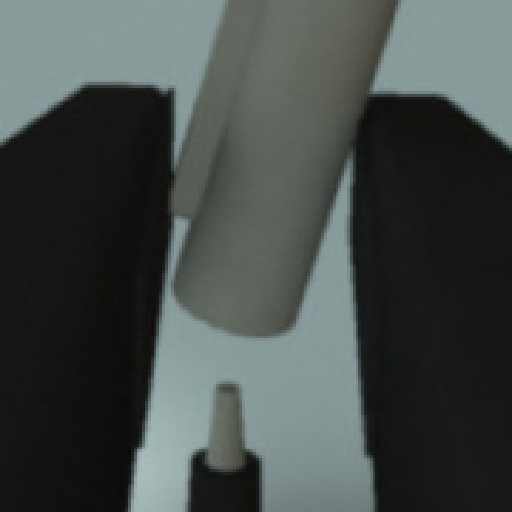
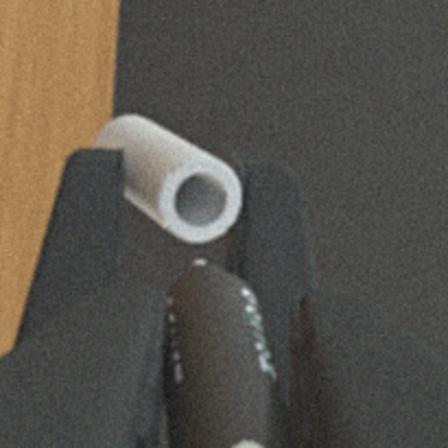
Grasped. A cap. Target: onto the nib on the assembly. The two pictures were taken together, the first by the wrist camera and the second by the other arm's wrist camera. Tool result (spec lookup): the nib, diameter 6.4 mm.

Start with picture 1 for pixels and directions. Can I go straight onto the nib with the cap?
Not yet. Swing the cap's back end 14 degrees left and 6 degrees to the far side, pivoting on its leading end. Shift the cap 7 mm to the near side. Then slide it straight on.
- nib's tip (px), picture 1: [228, 387]
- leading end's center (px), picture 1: [232, 304]
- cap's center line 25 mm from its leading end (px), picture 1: [318, 31]
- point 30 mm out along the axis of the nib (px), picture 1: [240, 18]
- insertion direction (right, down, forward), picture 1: [-0.03, 0.99, 0.16]
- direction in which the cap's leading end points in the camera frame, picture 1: [-0.27, 0.93, 0.26]
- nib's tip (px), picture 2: [199, 267]
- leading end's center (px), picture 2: [200, 200]
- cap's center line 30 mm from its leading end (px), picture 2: [136, 157]
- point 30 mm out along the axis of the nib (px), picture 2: [186, 194]
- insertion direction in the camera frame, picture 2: [0.06, 0.29, -0.95]
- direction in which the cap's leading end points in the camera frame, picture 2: [0.30, 0.20, -0.93]
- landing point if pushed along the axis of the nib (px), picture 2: [202, 210]
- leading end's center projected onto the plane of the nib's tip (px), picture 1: [231, 350]

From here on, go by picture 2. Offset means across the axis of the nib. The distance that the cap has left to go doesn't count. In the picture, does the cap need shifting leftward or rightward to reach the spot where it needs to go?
It needs shifting leftward.

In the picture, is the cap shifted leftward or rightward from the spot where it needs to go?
It's shifted rightward.
